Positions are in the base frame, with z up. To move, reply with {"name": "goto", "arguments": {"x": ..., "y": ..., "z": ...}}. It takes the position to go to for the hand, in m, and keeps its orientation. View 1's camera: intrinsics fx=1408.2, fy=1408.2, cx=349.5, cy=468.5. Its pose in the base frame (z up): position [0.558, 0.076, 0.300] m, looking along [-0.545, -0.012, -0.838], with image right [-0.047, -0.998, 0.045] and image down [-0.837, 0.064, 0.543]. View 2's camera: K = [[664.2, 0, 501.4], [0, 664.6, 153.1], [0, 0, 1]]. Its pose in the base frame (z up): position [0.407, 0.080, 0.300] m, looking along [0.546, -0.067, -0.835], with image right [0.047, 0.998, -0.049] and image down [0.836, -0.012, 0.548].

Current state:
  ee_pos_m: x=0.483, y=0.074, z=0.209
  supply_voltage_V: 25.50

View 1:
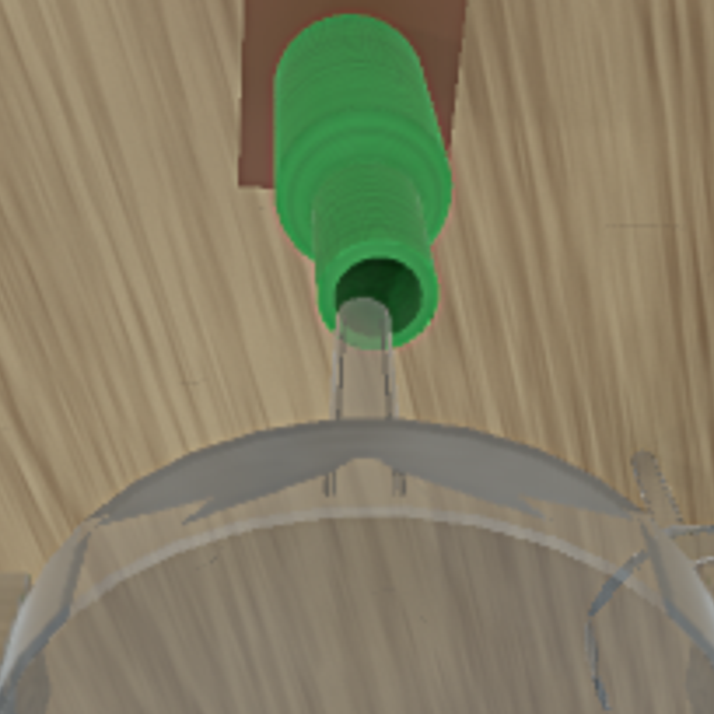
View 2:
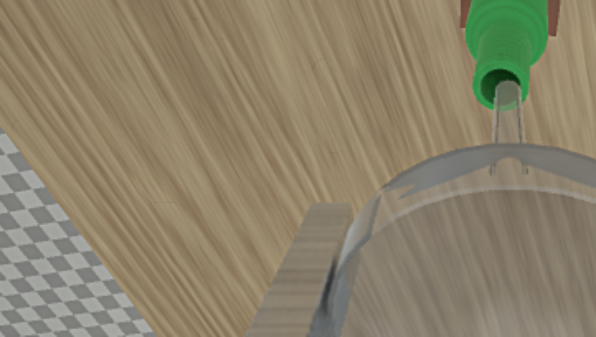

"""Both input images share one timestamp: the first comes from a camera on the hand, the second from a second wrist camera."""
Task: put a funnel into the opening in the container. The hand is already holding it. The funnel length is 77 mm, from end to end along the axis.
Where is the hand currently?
x=0.483, y=0.074, z=0.209
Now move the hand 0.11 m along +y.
{"name": "goto", "arguments": {"x": 0.483, "y": 0.184, "z": 0.209}}
